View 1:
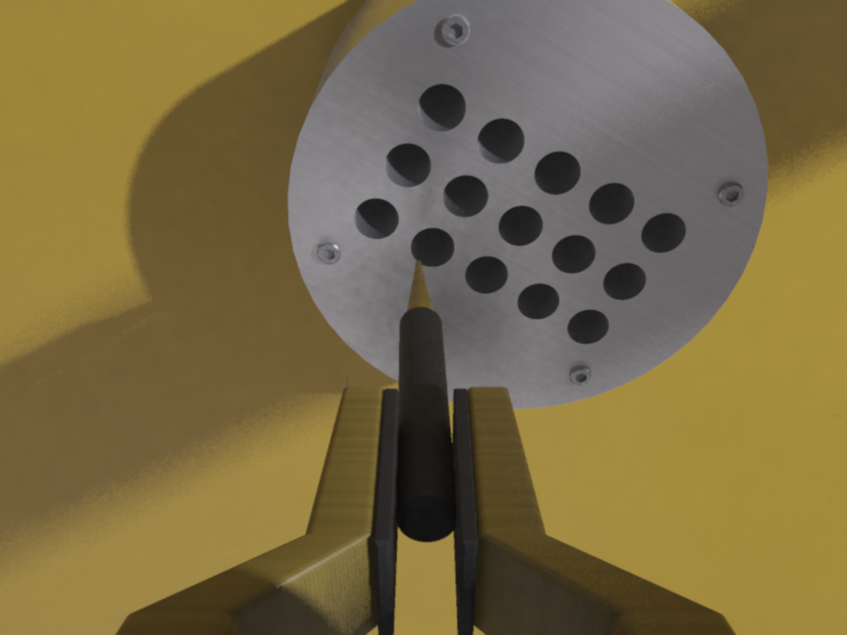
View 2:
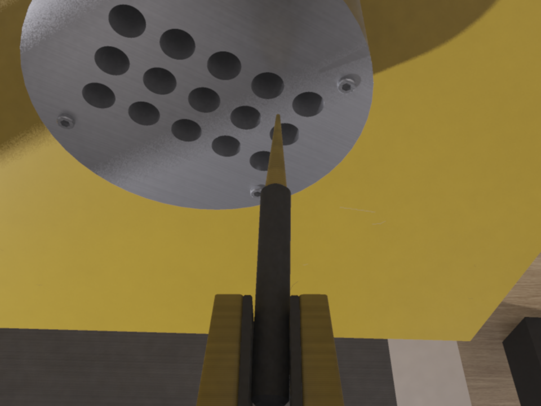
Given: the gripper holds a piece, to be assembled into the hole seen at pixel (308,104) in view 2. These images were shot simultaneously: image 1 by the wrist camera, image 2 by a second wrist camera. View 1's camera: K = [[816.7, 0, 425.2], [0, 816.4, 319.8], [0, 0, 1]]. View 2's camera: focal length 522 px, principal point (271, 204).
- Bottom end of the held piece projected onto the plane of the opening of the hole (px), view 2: (278, 91)
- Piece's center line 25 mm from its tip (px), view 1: (420, 320)
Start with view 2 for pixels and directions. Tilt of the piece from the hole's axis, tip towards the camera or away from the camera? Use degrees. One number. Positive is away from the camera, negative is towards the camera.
-4
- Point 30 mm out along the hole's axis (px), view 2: (312, 179)
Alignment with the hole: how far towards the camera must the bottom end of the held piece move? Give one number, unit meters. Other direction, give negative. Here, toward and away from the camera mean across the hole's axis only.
-0.0054
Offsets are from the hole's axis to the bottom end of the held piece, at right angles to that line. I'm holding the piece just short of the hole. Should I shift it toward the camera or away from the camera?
I should shift it away from the camera.
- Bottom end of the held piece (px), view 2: (278, 115)
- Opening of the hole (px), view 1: (376, 218)
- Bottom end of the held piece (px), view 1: (418, 262)
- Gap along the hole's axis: 0.0106 m
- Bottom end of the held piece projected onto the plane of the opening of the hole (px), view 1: (418, 239)
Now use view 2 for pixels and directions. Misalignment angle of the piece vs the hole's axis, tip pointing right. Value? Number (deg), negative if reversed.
1
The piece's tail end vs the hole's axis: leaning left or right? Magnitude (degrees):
1° left
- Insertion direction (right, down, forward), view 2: [0.01, -0.77, 0.64]
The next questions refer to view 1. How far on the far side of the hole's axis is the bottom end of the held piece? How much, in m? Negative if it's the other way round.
0.0042
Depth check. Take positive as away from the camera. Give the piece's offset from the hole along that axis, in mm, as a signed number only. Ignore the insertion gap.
+4.2
